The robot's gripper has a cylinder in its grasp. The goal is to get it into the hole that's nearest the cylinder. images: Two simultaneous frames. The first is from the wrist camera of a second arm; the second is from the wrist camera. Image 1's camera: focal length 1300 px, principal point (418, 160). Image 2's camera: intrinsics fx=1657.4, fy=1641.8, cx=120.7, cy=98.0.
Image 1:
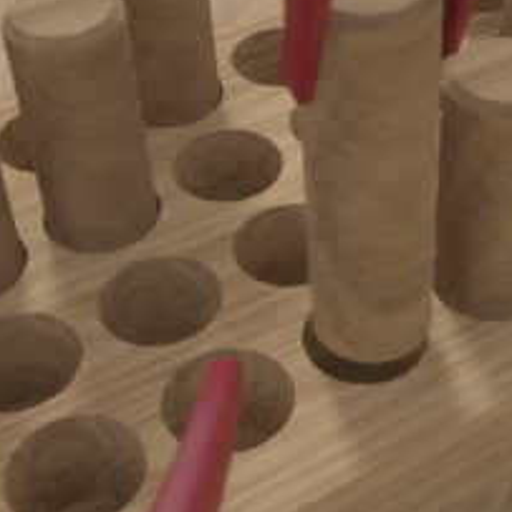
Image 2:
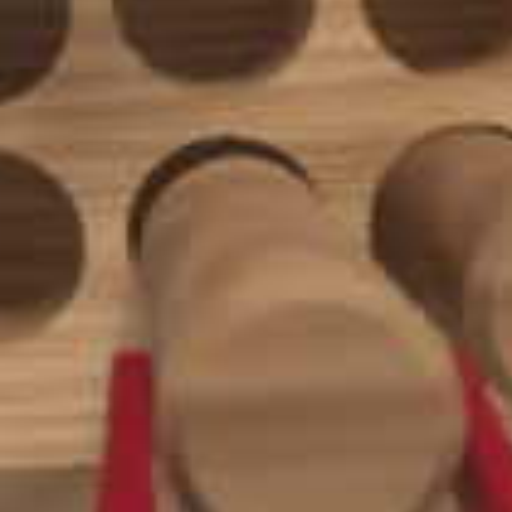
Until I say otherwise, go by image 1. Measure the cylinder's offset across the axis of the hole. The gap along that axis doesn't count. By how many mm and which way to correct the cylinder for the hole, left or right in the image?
1 mm left

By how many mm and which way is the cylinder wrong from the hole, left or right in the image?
1 mm right
